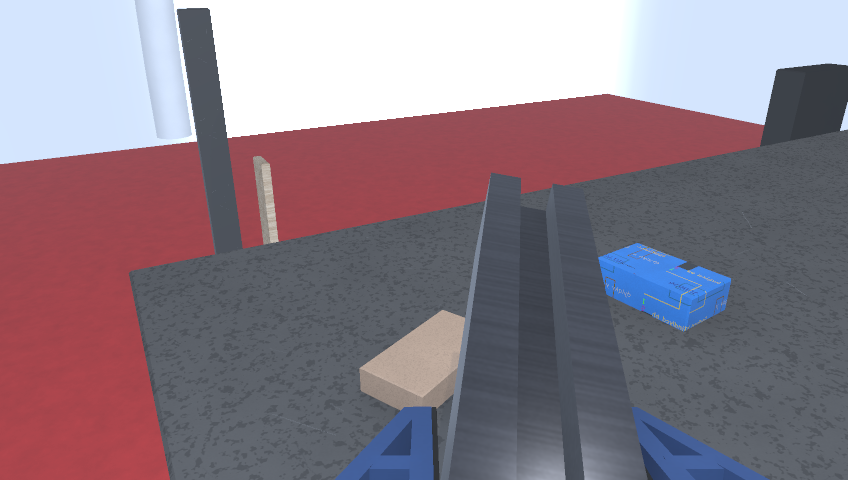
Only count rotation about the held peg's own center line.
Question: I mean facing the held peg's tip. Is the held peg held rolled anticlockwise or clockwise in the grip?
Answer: Anticlockwise

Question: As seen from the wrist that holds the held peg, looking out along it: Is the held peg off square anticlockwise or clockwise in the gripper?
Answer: Clockwise
